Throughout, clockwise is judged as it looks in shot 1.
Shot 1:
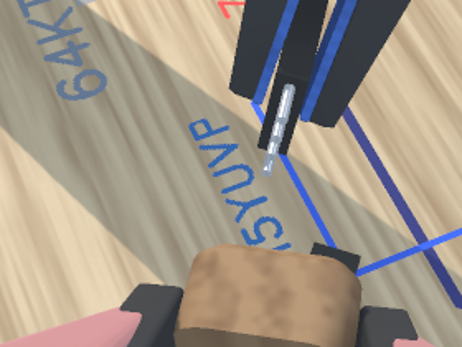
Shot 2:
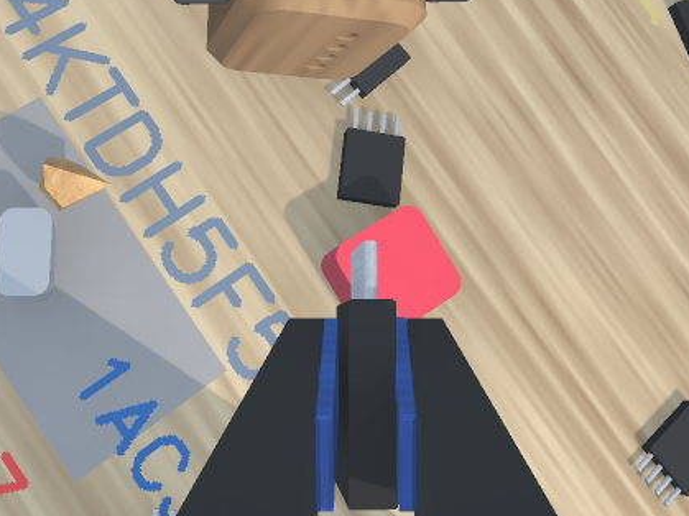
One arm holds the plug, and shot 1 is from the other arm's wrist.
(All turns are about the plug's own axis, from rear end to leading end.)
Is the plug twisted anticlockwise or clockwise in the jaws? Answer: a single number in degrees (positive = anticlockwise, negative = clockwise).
6.0
